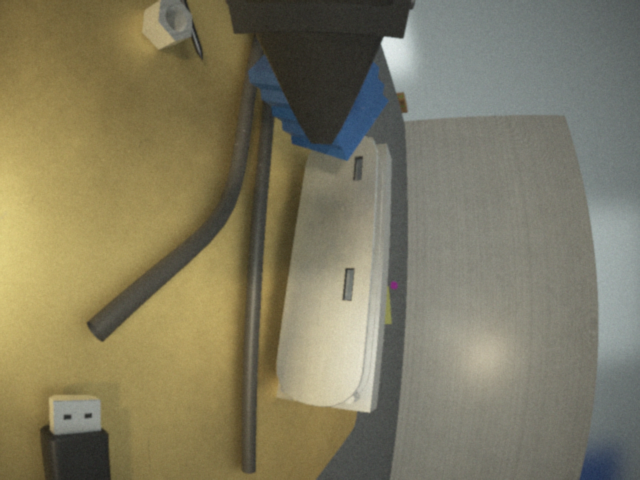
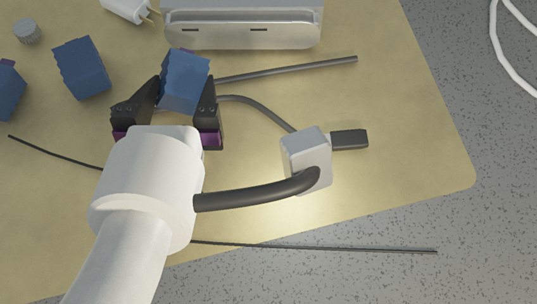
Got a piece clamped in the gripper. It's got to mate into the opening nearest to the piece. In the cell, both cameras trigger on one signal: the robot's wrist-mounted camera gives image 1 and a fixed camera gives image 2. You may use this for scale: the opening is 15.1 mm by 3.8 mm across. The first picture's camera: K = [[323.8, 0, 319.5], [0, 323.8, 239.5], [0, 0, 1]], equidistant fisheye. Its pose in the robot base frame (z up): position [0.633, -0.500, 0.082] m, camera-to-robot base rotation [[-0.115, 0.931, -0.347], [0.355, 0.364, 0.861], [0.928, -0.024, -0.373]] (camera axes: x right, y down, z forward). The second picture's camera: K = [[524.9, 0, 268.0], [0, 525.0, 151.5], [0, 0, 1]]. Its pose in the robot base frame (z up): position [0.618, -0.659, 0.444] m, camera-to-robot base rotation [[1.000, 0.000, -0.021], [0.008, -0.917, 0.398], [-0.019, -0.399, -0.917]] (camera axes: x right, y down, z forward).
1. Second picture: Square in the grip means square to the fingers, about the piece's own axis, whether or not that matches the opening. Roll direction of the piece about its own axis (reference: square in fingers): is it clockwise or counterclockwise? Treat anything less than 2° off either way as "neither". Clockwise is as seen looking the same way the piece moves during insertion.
clockwise

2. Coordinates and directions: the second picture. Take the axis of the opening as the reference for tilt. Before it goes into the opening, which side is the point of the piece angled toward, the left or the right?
It's angled toward the right.

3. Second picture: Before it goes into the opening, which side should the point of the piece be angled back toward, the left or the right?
It should be angled back toward the left.

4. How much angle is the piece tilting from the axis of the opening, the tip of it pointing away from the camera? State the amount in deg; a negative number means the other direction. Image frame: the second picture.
0

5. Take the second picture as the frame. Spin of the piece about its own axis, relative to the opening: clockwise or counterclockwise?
clockwise

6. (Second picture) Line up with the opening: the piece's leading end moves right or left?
right

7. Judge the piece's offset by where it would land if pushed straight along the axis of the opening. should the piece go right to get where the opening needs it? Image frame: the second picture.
yes

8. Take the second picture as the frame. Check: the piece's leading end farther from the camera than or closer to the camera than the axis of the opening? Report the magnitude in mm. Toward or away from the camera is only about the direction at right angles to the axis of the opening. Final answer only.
closer, 1 mm

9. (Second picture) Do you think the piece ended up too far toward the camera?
Yes

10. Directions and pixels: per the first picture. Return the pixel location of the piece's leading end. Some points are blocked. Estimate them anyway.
(348, 140)

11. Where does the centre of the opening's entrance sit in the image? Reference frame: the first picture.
(358, 168)

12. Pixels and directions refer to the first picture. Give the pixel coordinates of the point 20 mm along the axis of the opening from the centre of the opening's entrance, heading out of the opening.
(347, 146)

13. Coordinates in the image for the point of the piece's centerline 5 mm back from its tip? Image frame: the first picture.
(345, 133)

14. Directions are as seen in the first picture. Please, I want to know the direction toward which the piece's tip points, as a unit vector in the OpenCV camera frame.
[0.35, 0.40, 0.85]

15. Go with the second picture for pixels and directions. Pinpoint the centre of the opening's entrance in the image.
(190, 29)

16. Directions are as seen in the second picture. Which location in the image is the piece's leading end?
(187, 49)

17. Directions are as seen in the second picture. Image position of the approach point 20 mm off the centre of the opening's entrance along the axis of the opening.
(188, 47)

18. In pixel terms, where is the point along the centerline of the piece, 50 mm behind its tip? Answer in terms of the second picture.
(180, 97)

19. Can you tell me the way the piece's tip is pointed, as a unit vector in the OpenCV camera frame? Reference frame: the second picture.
[0.05, -0.92, 0.40]

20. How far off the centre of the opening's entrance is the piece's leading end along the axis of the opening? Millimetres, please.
23 mm

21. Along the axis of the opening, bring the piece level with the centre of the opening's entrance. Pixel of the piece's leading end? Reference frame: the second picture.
(188, 29)

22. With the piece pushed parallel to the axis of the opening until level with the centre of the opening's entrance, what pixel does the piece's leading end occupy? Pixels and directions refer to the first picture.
(360, 166)
